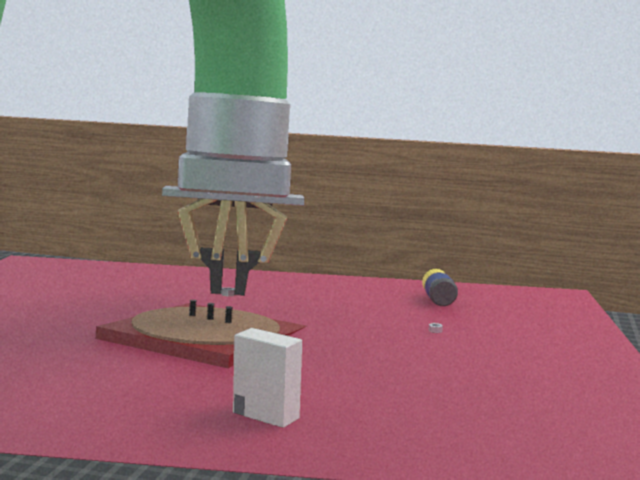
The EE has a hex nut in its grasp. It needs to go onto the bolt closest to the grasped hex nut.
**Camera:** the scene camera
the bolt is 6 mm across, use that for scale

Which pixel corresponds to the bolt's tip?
(229, 306)
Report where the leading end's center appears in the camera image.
(227, 295)
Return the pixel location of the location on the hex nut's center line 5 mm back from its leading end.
(228, 288)
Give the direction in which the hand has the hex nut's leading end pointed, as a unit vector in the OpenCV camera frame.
[-0.07, 0.99, 0.13]
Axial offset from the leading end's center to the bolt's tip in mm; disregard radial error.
9.0 mm
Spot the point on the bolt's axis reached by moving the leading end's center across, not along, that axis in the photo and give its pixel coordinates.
(229, 295)
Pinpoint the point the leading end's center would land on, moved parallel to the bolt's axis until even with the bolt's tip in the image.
(227, 306)
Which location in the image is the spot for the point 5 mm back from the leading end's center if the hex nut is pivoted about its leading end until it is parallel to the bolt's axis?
(228, 288)
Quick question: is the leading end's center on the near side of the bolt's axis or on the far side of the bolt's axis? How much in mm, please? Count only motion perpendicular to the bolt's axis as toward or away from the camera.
Hard to tell from this view: probably between 5.0 mm to the near side and 10.0 mm to the far side. A closer look or another angle would help.
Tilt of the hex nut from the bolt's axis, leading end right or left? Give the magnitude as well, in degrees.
0 degrees
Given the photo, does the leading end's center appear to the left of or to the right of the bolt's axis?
left
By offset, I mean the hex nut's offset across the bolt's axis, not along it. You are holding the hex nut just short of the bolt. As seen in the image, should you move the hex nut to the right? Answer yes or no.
Yes
